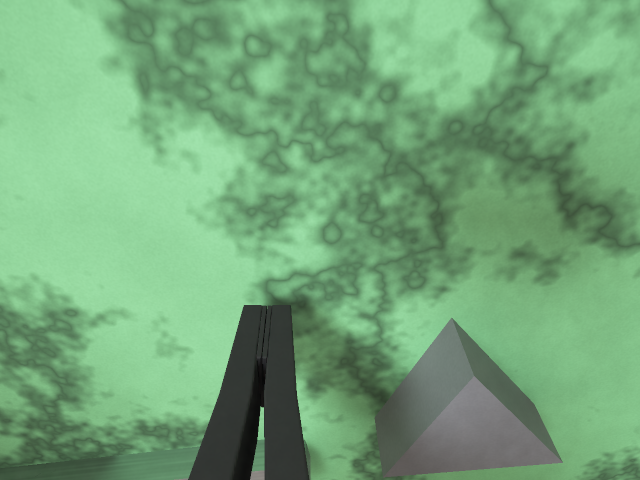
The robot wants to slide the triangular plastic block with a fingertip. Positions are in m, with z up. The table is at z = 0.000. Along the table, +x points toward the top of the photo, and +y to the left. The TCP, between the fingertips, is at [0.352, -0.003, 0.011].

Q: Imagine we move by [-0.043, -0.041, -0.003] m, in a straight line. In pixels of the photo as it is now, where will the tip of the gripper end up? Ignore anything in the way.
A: [399, 414]

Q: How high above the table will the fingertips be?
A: 0.008 m

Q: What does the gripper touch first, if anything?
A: The triangular plastic block

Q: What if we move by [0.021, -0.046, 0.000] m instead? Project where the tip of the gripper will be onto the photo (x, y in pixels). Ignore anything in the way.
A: [448, 266]

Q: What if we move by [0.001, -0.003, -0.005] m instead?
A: [280, 315]
